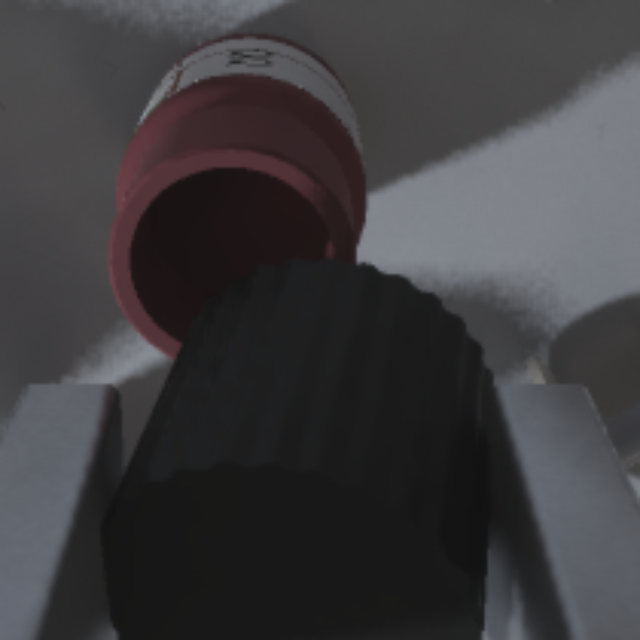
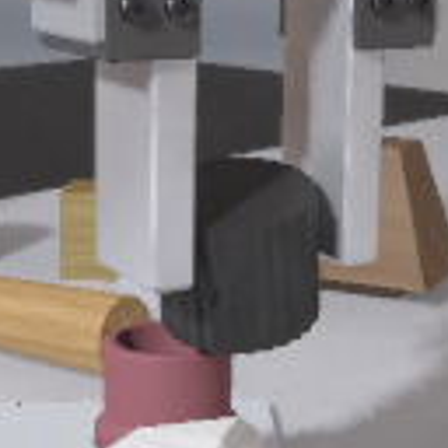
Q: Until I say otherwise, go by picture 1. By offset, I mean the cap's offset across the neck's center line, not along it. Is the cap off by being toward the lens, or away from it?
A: Away from the lens, 9.5 mm.
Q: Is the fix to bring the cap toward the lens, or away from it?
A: Toward the lens, 9.5 mm.
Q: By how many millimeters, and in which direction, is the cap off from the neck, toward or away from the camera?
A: 9.5 mm away from the camera
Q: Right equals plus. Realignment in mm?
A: -10.4 mm
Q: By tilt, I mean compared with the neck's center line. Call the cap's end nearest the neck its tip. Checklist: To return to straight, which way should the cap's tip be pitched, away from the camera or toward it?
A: The tip should be pitched 12.1° away from the camera.
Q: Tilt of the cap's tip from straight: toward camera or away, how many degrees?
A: Toward, 12.1°
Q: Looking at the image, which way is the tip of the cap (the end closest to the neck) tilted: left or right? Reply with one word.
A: right
